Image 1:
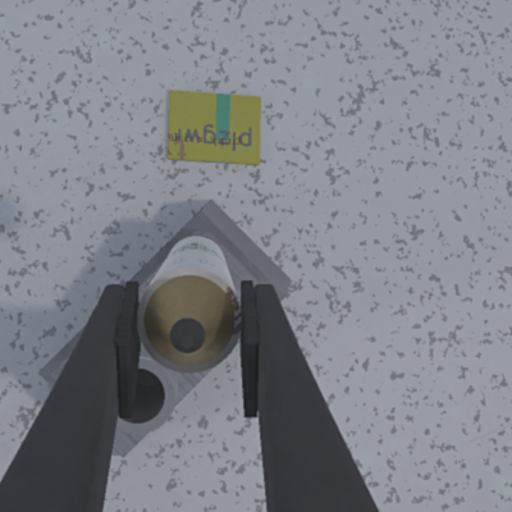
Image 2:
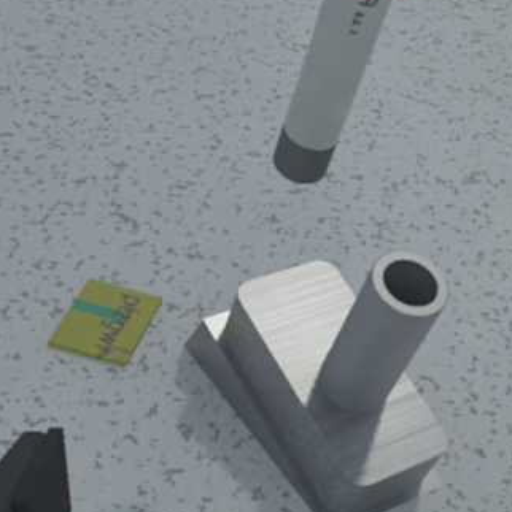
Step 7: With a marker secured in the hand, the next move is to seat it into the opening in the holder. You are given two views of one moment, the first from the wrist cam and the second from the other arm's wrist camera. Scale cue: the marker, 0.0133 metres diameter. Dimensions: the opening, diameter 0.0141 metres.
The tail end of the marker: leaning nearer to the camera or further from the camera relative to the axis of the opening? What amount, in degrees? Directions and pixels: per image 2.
0°

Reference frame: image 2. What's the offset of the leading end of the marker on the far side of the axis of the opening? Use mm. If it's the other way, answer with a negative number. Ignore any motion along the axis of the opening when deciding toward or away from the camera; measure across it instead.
11.4

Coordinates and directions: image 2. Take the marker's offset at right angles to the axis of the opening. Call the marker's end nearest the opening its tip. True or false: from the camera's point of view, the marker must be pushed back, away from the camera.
False

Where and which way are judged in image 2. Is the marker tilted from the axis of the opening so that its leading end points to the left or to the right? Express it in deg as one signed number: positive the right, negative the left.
1

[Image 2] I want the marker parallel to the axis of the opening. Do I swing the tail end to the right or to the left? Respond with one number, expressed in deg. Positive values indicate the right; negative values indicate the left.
1
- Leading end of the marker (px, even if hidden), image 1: (196, 261)
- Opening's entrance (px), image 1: (136, 395)
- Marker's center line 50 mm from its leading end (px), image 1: (194, 279)
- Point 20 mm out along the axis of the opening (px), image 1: (130, 416)
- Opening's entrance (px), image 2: (410, 282)
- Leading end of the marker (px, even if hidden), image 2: (298, 166)
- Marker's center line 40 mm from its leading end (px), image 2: (344, 36)
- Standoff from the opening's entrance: 7.9 mm
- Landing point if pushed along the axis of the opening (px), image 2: (290, 187)
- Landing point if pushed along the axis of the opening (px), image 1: (197, 258)

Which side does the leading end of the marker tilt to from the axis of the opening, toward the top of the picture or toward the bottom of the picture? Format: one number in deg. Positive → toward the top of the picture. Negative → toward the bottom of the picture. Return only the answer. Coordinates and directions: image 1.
-1

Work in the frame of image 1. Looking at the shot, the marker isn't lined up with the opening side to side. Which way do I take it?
Left

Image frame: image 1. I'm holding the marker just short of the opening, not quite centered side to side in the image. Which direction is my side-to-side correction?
Leftward.
